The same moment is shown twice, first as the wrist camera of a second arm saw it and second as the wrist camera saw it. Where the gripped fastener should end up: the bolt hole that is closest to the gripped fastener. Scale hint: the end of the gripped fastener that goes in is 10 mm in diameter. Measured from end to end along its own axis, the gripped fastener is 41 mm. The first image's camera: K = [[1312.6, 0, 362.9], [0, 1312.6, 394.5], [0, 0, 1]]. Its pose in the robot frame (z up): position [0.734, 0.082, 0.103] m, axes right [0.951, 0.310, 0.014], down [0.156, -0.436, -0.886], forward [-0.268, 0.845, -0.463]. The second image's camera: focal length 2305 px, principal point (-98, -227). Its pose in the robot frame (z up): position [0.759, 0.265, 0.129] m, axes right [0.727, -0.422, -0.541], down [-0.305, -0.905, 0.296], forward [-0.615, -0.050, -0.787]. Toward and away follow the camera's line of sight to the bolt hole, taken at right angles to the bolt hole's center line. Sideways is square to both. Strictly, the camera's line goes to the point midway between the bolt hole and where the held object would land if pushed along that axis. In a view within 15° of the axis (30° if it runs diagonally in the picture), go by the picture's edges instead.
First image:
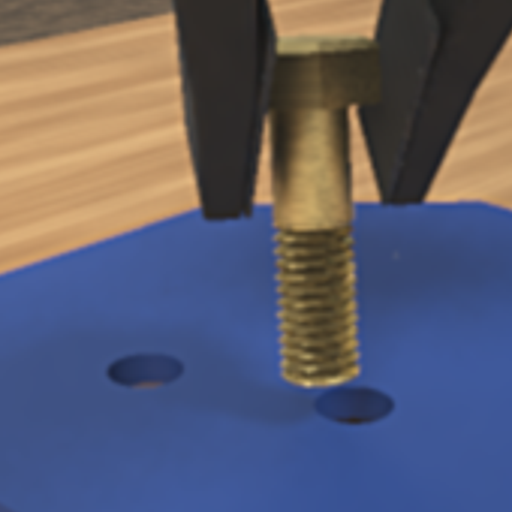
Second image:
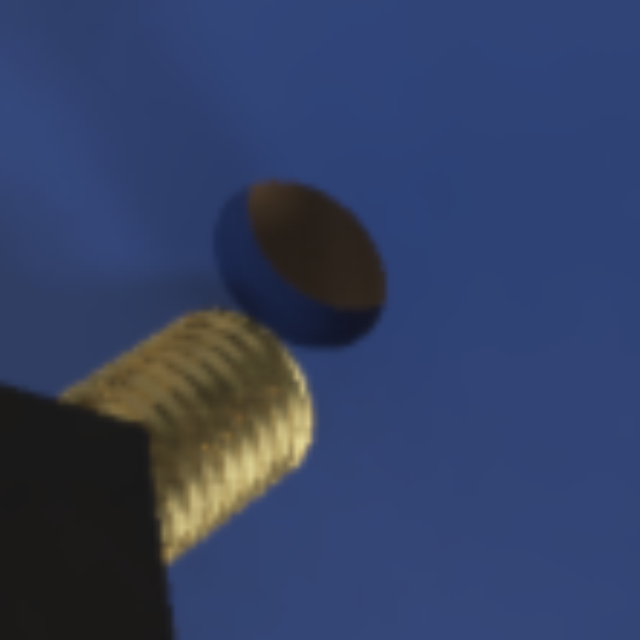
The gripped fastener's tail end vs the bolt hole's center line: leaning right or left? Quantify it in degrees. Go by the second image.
10° left

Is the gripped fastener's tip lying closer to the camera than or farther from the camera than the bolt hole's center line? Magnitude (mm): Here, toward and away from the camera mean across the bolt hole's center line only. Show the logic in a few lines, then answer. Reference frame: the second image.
The second image: tip at (240, 390), bolt hole at (298, 265)
The first image: tip at (320, 375), bolt hole at (354, 404)
Let g be the gap along the axis, d the offset away from the second image's camera, and s the offset to the right in the second image
s ≈ 2.0 mm
In the second image it looks 7.2 mm out along the axis: 0.62 g + 0.79 d - 0.01 s = 7.2
In the first image it looks 3.6 mm out along the axis: 0.88 g - 0.1 d - 0.46 s = 3.6
Solving: g = 5.7 mm, d = 4.7 mm
Answer: 4.7 mm farther
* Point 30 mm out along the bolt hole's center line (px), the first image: (356, 181)
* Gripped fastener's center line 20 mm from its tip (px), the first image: (313, 217)
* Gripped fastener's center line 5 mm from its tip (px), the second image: (187, 426)
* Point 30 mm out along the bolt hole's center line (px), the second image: (30, 571)
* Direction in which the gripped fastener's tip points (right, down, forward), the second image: [0.66, -0.19, 0.72]
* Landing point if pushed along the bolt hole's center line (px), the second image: (282, 340)
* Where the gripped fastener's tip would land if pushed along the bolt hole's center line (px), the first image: (320, 415)
